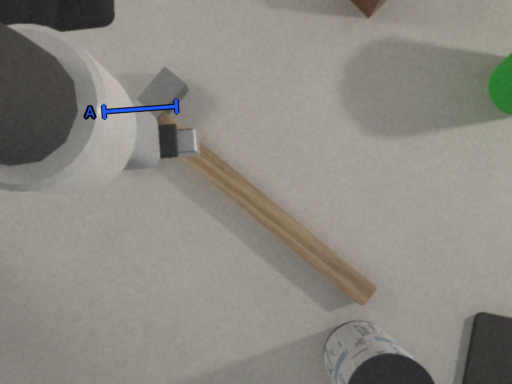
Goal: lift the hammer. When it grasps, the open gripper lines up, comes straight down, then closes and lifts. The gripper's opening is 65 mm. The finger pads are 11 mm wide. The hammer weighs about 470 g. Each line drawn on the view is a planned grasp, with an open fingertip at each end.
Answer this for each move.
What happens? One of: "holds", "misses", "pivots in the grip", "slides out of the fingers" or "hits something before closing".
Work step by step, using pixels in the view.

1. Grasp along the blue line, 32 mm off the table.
Open fingertips: (104, 111) and (176, 106)
Way in: clear.
Between the pads: nothing. They close 6 mm short of it.
Answer: misses
